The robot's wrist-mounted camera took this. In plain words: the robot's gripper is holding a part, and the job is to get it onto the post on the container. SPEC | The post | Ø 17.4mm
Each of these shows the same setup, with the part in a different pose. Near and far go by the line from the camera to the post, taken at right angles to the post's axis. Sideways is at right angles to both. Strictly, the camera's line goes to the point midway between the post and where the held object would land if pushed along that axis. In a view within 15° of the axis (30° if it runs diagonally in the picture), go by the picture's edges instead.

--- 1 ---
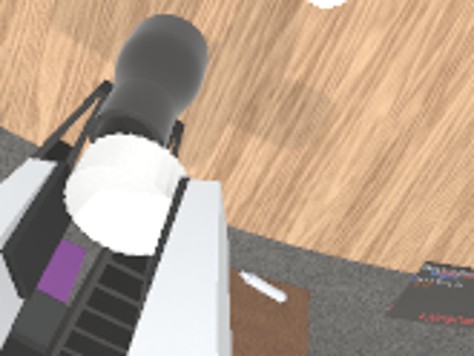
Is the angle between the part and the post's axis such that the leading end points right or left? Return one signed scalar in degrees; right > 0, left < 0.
2
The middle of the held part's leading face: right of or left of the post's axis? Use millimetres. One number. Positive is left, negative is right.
-5
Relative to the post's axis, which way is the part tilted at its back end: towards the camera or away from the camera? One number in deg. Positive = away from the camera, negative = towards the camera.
7
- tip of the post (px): (125, 143)
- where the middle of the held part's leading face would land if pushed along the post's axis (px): (143, 159)
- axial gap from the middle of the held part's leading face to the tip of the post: 9 mm

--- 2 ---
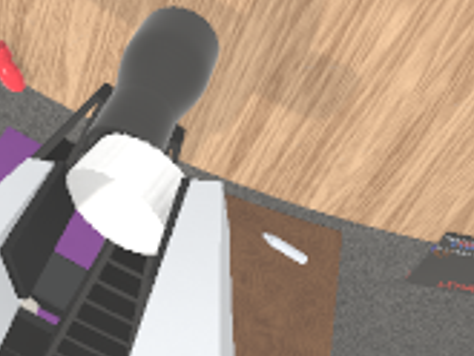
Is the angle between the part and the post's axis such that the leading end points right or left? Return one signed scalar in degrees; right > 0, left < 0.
12
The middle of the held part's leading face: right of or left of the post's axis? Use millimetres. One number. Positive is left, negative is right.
-7
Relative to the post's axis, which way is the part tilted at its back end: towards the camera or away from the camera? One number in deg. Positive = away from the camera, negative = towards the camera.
16
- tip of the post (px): (118, 157)
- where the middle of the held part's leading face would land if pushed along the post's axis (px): (152, 161)
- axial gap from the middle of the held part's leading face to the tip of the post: 7 mm

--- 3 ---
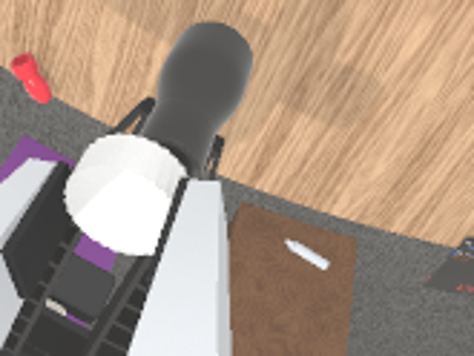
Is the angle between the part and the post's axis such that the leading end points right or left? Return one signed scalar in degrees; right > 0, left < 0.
-1
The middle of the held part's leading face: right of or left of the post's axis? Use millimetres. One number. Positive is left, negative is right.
4
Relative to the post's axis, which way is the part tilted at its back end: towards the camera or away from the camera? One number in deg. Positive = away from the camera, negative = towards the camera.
0
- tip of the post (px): (164, 167)
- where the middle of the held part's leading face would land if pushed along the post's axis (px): (152, 147)
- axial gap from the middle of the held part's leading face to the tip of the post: 13 mm

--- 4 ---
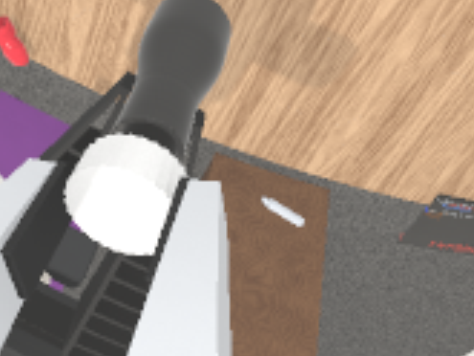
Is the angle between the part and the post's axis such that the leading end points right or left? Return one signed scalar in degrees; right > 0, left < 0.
3
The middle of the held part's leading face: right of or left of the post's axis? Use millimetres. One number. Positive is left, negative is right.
0
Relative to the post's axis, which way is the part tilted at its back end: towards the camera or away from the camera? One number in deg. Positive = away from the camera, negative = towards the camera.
-3
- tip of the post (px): (147, 145)
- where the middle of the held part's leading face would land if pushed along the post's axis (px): (151, 137)
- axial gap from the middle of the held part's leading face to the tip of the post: 16 mm

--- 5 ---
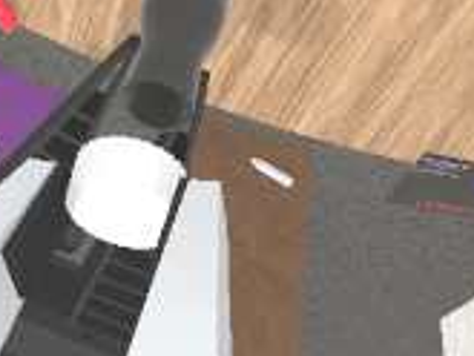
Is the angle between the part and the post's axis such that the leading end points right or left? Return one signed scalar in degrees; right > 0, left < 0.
-3
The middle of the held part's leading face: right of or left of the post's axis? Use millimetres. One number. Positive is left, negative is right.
1
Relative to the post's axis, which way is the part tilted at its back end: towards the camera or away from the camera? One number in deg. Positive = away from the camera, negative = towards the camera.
6
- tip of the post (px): (156, 106)
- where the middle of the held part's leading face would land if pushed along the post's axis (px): (149, 112)
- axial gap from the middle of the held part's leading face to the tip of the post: 22 mm

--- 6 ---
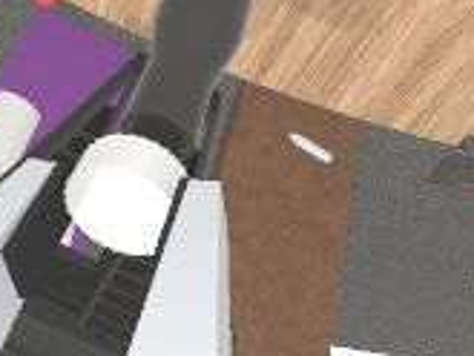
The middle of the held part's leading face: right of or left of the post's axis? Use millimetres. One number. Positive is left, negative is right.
1
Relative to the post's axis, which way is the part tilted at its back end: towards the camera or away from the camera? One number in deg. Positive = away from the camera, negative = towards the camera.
-12
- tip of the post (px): (157, 138)
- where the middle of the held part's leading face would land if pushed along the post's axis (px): (149, 143)
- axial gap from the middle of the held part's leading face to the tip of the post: 11 mm

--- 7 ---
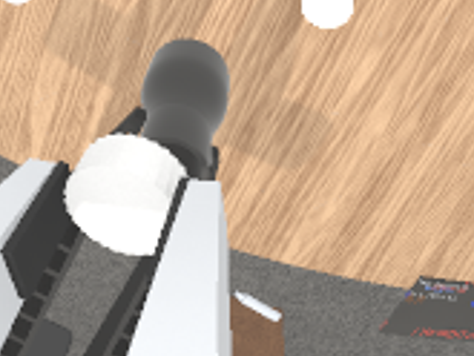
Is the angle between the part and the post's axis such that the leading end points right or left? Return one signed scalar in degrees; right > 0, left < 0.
6
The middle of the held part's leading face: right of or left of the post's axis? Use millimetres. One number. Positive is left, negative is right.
7
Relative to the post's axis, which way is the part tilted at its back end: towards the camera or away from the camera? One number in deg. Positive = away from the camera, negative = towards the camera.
10
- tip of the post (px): (170, 170)
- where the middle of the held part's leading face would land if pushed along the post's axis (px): (140, 163)
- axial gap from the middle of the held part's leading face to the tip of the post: 8 mm
